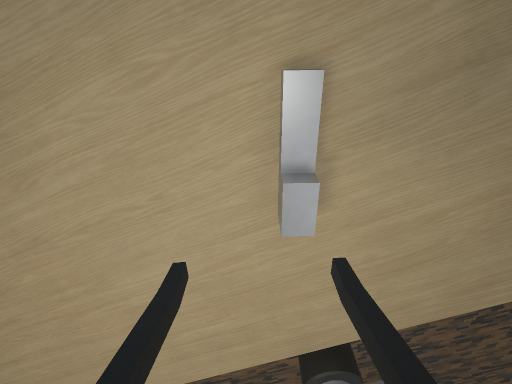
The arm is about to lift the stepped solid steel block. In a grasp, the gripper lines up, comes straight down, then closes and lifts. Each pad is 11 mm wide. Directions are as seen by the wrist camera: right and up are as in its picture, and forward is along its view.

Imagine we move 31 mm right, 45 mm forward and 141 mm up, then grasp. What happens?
The fingers miss it, and close on air.
